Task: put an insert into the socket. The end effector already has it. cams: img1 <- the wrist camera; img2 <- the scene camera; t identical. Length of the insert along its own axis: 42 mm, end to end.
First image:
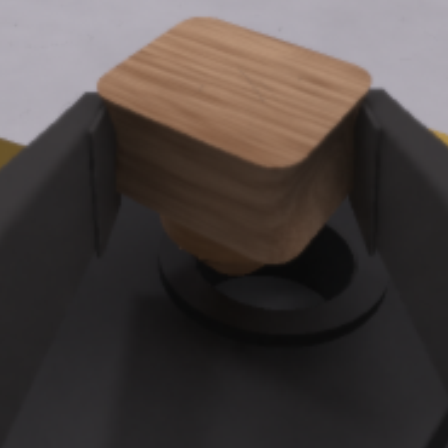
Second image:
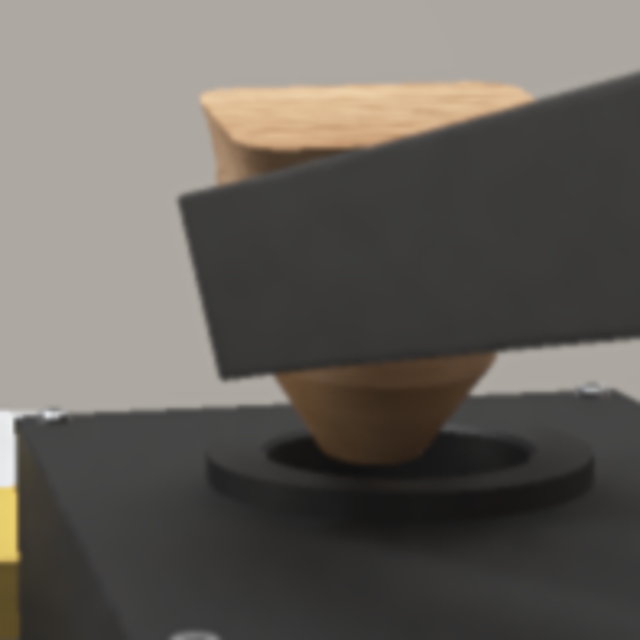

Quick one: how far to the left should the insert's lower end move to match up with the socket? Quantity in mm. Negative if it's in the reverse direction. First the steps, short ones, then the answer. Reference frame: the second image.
Leading end at [371, 445], socket at [397, 449]
Gap along the axis ≈ 2.2 mm
Pushed straight in, it lands at [371, 463]
Its miss has a component of 26.0 px to the left
Scale that way ≈ 7.95 px/mm
Offset = 26.0 / 7.95 = 3.3 mm
So: -3.3

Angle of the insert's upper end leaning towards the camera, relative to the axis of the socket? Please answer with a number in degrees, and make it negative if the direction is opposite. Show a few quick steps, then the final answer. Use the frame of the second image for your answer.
If it were straight, the insert would be seen about 78° from end-on
It's seen about 70° from end-on
Its upper end leans 78 - 70 = 8° nearer to the camera, so its leading end points further from the camera
So: 8

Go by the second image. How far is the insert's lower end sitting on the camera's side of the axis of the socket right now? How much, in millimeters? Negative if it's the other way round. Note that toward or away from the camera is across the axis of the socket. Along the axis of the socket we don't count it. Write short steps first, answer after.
The second image: leading end at [371, 445], socket at [397, 449]
The first image: leading end at [236, 252], socket at [275, 252]
Let g be the gap along the axis, d the offset away from the second image's camera, and s the offset to the right in the second image
s ≈ -3.3 mm
In the second image it looks 0.4 mm out along the axis: 0.98 g + 0.21 d = 0.4
In the first image it looks -8.1 mm across the axis (right is positive): 0.66 d + 0.75 s = -8.1
Solving: g = 2.2 mm, d = -8.5 mm
So: 8.5

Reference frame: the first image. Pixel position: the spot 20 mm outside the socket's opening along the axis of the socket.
[285, 174]

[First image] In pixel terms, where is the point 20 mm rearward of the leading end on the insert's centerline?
[235, 179]

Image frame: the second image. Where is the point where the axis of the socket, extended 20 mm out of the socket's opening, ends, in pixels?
[396, 294]

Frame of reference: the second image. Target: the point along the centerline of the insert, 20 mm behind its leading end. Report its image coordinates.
[377, 292]

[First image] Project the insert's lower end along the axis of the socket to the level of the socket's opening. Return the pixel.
[235, 260]

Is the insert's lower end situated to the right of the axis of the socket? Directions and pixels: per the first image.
No
